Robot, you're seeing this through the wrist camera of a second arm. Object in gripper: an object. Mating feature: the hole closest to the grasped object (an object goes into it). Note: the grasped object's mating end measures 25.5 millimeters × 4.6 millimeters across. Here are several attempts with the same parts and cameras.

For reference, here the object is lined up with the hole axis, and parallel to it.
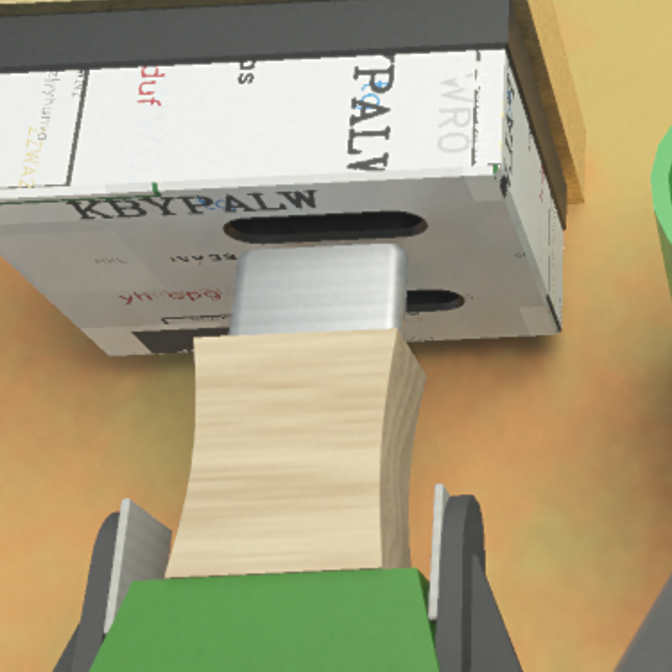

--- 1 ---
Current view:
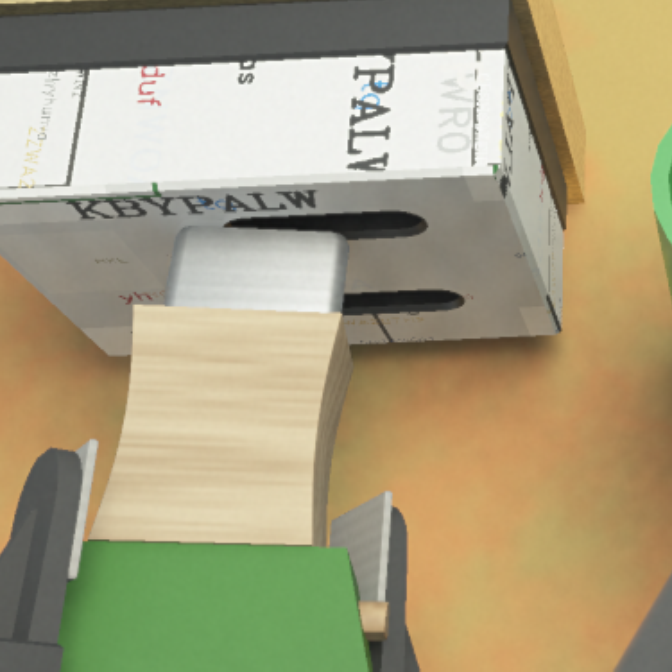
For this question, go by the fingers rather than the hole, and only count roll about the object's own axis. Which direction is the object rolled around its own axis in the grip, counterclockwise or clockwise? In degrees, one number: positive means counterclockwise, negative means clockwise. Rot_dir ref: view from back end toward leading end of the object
+32

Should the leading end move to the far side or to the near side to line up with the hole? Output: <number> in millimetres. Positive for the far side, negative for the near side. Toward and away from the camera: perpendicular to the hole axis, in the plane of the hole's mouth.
-3

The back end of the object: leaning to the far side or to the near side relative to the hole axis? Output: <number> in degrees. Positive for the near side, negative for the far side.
+2
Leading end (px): [264, 235]

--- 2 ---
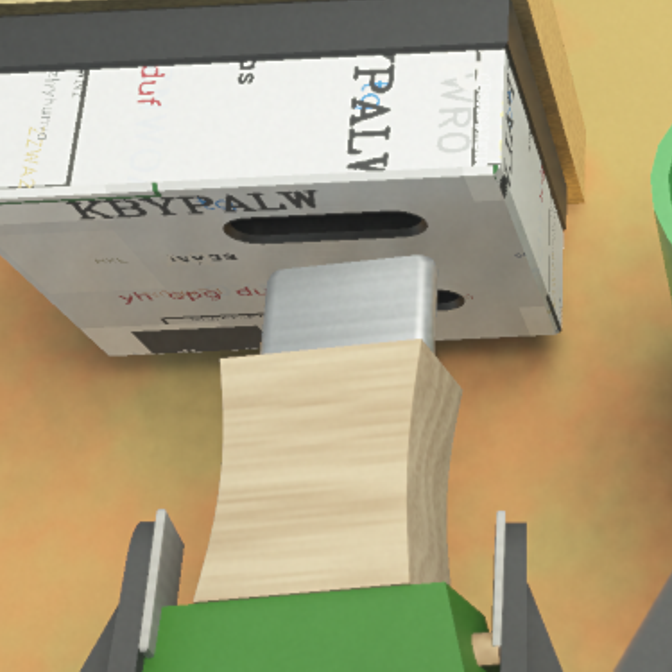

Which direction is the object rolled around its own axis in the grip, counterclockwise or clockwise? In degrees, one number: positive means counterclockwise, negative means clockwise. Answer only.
+16

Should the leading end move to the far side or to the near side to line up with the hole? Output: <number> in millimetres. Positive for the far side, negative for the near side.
+4

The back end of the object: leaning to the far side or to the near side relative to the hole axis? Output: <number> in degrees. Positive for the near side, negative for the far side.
+2
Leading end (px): [352, 268]
